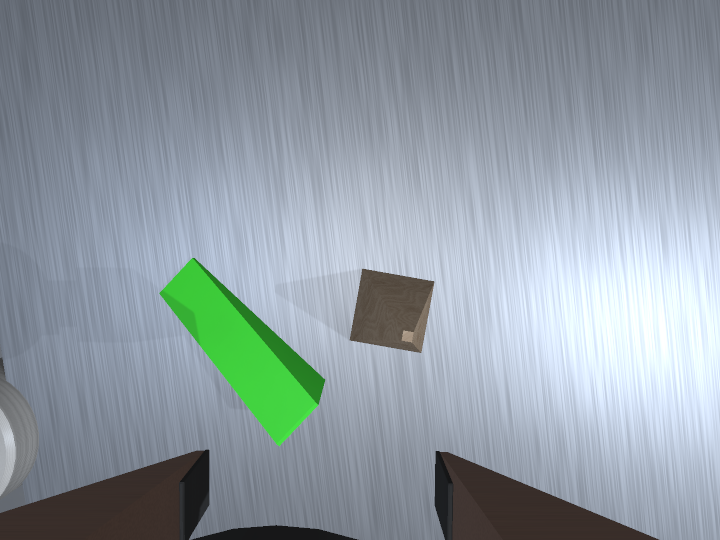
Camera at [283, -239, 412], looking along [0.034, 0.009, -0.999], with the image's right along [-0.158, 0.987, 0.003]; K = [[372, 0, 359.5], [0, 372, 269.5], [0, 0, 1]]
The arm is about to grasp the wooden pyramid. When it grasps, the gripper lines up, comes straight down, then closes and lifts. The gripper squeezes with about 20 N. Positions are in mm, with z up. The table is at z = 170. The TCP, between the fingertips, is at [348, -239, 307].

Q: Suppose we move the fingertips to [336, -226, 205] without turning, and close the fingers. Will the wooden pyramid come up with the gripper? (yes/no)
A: no

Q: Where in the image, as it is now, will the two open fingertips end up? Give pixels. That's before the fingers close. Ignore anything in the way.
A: [307, 353] and [422, 354]

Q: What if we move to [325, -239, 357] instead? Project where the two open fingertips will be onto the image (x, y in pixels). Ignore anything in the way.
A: [97, 530] and [527, 532]

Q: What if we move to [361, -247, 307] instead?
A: [176, 516] and [400, 517]
